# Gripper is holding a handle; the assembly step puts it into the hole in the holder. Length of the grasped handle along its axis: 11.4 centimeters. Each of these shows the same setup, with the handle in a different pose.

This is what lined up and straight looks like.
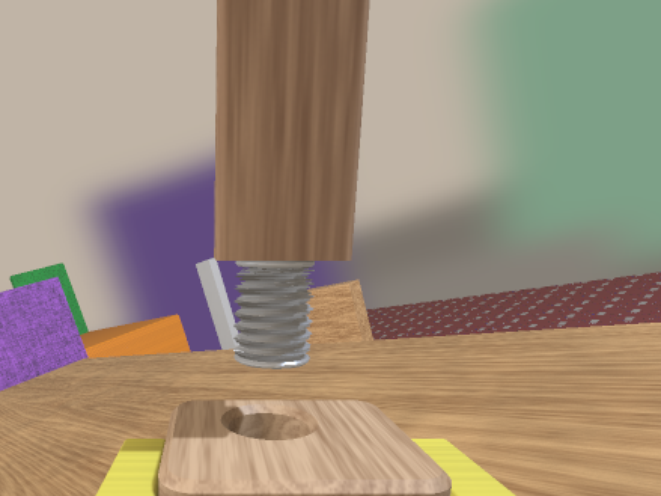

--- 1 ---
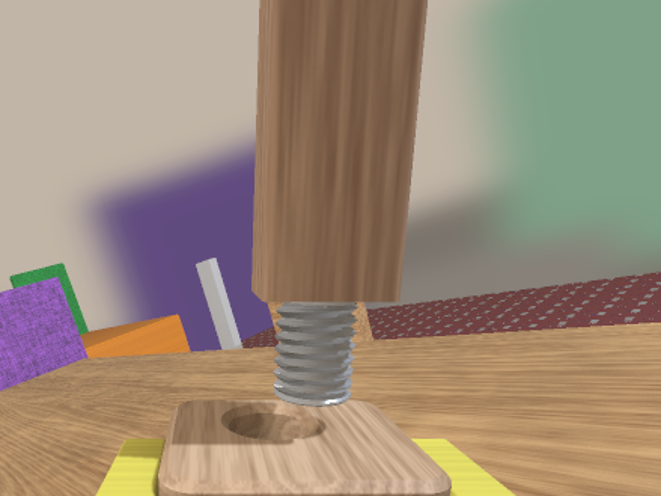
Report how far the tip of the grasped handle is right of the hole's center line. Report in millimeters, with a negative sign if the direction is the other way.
8.5
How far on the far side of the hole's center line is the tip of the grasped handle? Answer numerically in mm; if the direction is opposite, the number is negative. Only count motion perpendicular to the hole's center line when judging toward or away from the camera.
-1.0
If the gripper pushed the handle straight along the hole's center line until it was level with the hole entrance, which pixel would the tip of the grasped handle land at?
[309, 424]

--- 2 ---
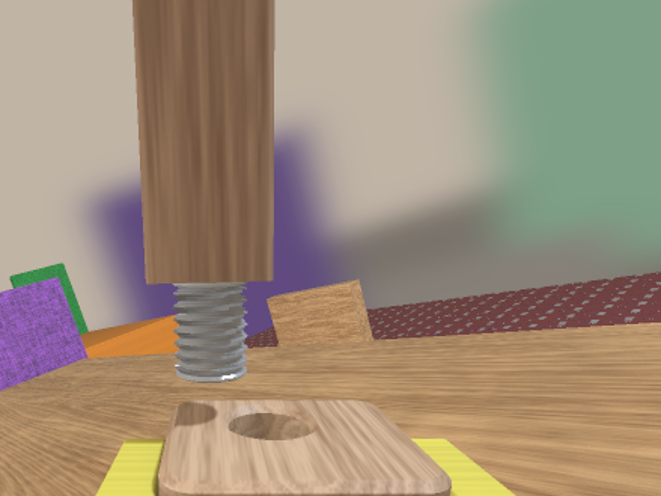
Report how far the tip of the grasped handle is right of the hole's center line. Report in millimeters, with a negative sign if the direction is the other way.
-12.6
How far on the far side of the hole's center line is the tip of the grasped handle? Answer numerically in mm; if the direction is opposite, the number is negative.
2.6
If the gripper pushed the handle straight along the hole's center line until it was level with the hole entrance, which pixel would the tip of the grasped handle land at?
[211, 414]

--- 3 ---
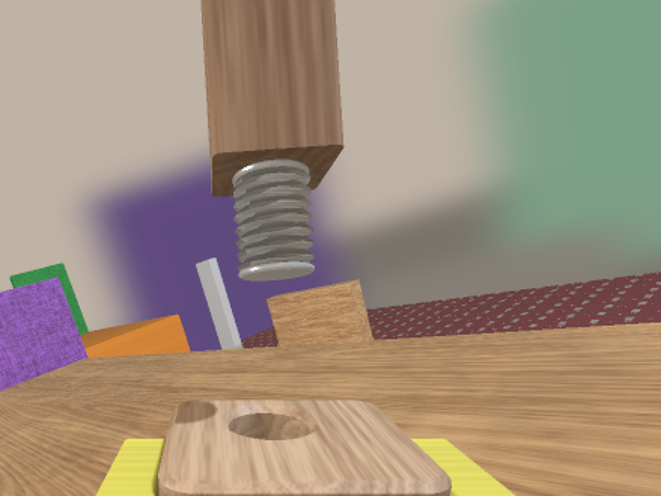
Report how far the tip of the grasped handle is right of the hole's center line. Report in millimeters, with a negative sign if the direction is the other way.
0.4
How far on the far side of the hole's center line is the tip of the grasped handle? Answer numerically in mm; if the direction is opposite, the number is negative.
3.0
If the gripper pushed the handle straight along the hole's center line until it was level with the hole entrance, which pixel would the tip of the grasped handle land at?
[271, 415]

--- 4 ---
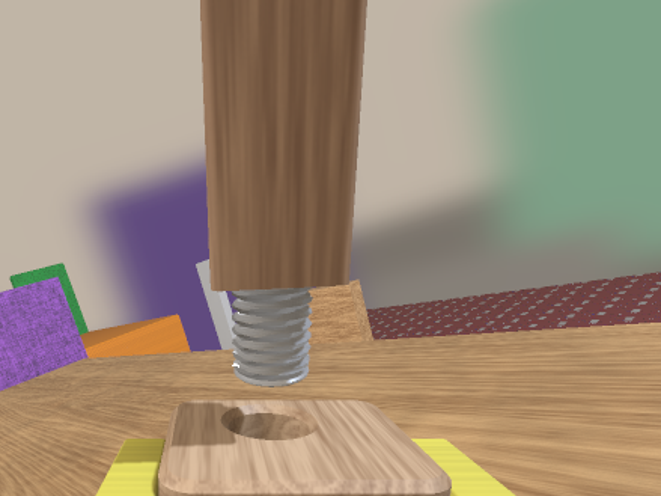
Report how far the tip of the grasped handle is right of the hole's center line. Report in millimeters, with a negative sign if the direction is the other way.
0.0
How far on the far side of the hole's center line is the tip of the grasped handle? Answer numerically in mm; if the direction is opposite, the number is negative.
-0.1
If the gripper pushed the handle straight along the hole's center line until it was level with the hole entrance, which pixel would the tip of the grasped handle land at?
[269, 420]

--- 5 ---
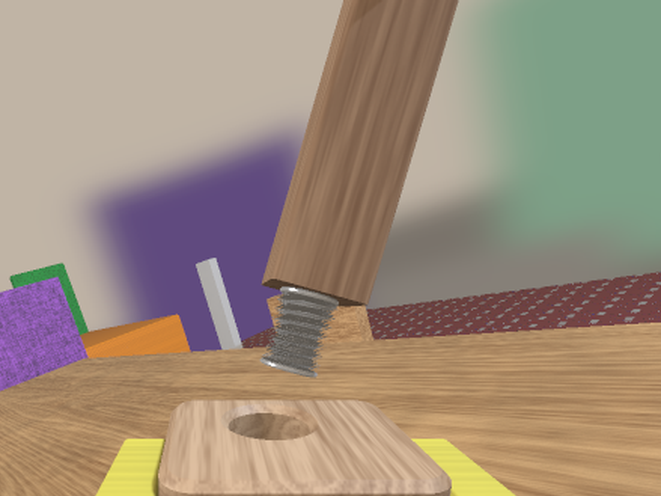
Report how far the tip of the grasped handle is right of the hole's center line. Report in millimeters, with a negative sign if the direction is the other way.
3.9
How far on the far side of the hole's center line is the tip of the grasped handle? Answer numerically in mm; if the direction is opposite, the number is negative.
24.4
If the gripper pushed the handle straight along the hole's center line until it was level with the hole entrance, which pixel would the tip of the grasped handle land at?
[286, 387]

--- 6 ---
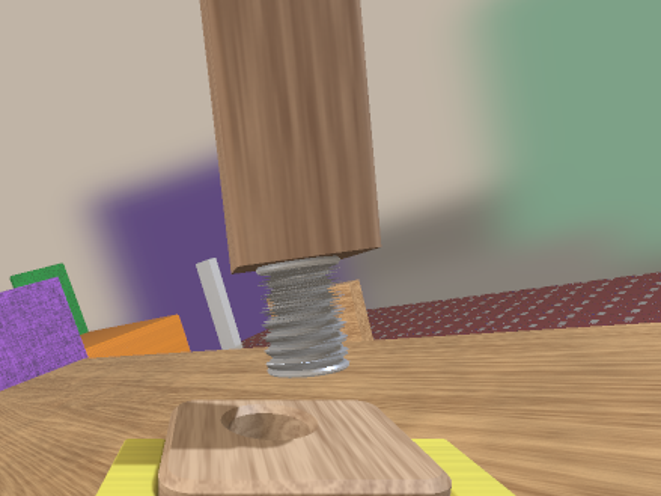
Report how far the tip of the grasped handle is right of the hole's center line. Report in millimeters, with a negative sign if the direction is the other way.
7.3
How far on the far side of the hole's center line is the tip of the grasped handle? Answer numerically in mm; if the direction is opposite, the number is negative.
-6.2
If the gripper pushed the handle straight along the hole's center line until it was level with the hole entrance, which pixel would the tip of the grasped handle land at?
[304, 434]
